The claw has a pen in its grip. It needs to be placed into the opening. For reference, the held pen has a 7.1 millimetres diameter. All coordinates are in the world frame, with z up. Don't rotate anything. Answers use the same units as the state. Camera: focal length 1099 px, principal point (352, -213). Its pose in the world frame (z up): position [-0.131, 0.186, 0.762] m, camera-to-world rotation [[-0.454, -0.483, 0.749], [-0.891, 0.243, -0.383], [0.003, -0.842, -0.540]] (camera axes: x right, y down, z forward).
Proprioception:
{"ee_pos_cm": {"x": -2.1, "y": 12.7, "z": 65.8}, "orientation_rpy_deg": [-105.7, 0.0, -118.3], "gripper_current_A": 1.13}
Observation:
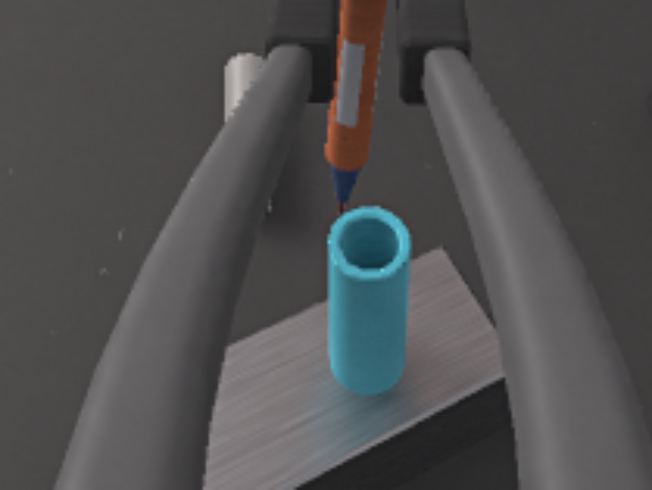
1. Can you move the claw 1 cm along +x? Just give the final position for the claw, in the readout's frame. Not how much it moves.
{"x": -1.1, "y": 12.7, "z": 65.8}
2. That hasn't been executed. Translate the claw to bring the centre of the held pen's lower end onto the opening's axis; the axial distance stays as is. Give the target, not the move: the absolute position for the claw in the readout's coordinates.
{"x": -1.5, "y": 11.8, "z": 65.8}
